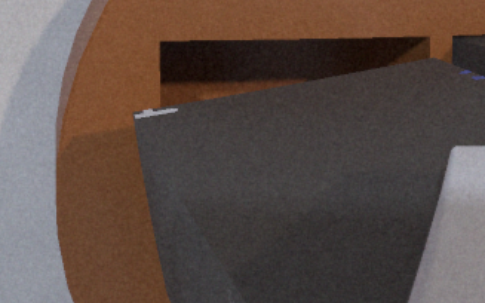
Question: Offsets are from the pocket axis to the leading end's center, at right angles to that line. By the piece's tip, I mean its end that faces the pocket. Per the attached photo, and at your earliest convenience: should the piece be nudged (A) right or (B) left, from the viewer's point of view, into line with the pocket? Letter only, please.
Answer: A
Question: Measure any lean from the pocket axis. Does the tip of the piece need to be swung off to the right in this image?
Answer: Yes.
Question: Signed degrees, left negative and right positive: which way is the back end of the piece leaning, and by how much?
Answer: +3°
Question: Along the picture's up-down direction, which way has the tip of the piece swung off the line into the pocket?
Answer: Upward
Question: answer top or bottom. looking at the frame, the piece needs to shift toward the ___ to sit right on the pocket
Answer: top
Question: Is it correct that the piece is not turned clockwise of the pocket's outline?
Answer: Yes
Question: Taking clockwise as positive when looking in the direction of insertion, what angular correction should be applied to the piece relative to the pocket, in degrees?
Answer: 7°
